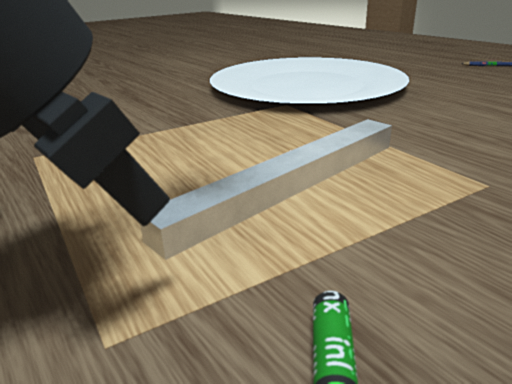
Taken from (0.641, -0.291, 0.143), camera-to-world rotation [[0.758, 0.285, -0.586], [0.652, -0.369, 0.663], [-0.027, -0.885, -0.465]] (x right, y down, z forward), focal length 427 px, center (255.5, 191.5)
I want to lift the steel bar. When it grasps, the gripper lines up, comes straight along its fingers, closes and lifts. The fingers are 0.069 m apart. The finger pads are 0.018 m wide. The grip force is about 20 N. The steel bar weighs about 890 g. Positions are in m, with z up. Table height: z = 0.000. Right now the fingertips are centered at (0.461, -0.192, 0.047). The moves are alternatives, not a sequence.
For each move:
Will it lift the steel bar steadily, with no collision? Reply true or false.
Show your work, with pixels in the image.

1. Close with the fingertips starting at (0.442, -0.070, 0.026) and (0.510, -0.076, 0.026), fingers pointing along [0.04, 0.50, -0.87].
Open fingertips: (250, 144) and (324, 171)
Their height above the table: 0.026 m
Way in: clear.
Between the pads: nothing. They close 0.002 m short of it.
Answer: false

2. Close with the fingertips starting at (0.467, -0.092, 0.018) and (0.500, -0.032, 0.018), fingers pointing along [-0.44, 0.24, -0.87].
Open fingertips: (257, 174) and (345, 158)
Their height above the table: 0.018 m
Way in: a finger hits the steel bar at (259, 178).
Answer: false

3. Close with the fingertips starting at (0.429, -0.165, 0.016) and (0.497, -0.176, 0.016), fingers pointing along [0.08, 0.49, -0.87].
Open fingertips: (136, 200) and (196, 247)
Their height above the table: 0.016 m
Way in: clear.
The fingers overlap it by 0.009 m from their tips.
Width at the pads: 0.024 m
Once gripped, the pads press on it head-on.
Weight: about 890 g
Center of mass: (289, 173)
That's more twist than the pads can resist.
Answer: false

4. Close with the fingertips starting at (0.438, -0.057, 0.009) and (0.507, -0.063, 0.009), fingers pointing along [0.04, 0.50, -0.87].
Open fingertips: (258, 159) and (329, 186)
Their height above the table: 0.009 m
Way in: clear.
The fingers overlap it by 0.018 m from their tips.
Width at the pads: 0.024 m
Once gripped, the pads press on it head-on.
Weight: about 890 g
Center of mass: (289, 173)
The pads can hold that.
Answer: true

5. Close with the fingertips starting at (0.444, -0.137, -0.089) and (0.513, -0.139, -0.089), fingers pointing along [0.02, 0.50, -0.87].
Open fingertips: (199, 312) and (267, 361)
Their height above the table: -0.089 m
Way in: a finger hits the table at (103, 252).
Answer: false

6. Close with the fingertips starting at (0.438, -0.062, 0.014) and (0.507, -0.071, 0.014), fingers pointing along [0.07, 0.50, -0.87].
Open fingertips: (254, 155) and (323, 183)
Their height above the table: 0.014 m
Way in: clear.
The fingers overlap it by 0.012 m from their tips.
Width at the pads: 0.024 m
Once gripped, the pads press on it head-on.
Weight: about 890 g
Center of mass: (289, 173)
The pads can hold that.
Answer: true
